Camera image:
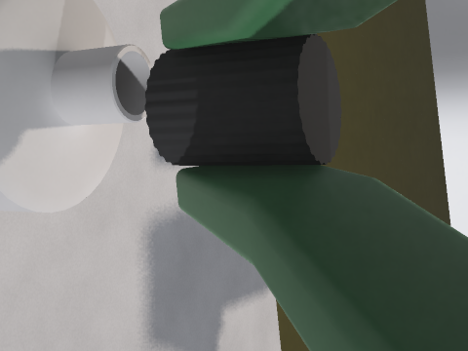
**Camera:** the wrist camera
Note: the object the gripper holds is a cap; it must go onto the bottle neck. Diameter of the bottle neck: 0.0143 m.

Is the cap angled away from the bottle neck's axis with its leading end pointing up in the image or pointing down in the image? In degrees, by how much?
0°

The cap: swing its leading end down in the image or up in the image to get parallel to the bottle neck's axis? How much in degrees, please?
0°

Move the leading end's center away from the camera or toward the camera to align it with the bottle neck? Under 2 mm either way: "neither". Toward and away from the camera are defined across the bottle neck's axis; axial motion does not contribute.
neither

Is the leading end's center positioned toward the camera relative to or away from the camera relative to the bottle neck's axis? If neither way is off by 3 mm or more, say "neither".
neither
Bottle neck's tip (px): (134, 83)
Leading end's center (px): (176, 107)
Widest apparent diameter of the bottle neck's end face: 78 px
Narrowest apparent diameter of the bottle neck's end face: 44 px
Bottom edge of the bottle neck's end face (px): (137, 122)
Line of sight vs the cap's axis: 59°
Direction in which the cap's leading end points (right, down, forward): [-0.85, 0.10, 0.51]
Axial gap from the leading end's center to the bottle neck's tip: 8.8 mm
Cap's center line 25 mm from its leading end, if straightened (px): (315, 98)
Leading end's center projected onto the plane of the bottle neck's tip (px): (135, 109)
